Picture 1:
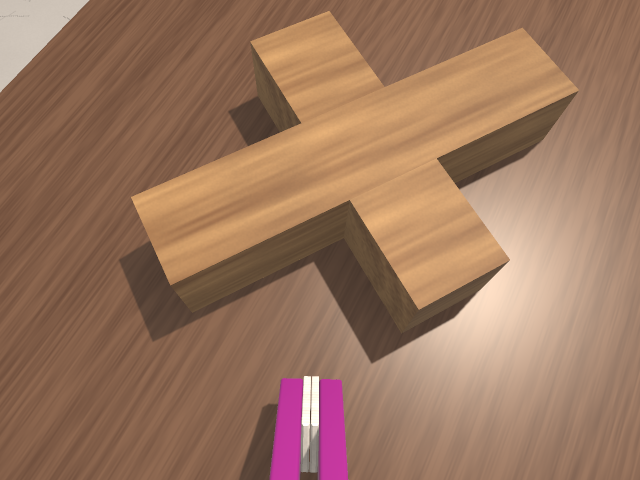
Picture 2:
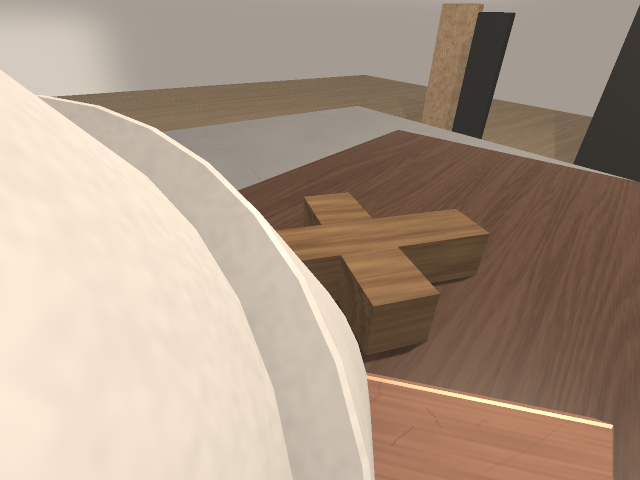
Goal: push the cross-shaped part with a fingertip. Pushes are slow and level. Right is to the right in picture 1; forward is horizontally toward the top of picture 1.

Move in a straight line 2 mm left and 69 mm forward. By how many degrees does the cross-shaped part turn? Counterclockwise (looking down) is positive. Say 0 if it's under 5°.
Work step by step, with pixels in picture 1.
The push goes from (310, 398) to (307, 180).
In picture 1, it goes mostly up.
The center of mass is at (363, 164). Projected to the push's height, it's at (362, 170).
The push's line passes left of the center of mass.
Pushing up, left of the center of mass, turns it clockwise.
Answer: -19
